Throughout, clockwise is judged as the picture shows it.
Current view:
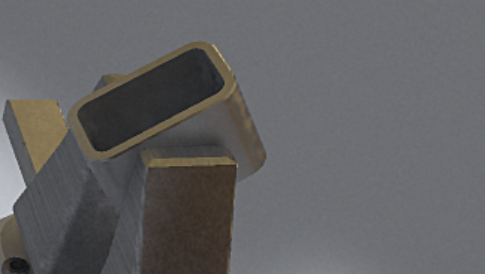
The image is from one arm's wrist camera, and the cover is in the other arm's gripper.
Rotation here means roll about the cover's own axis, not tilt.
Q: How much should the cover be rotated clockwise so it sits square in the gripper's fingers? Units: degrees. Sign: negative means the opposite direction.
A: 2
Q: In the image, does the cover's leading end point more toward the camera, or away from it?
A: toward
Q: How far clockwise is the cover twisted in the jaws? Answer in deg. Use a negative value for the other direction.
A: -2
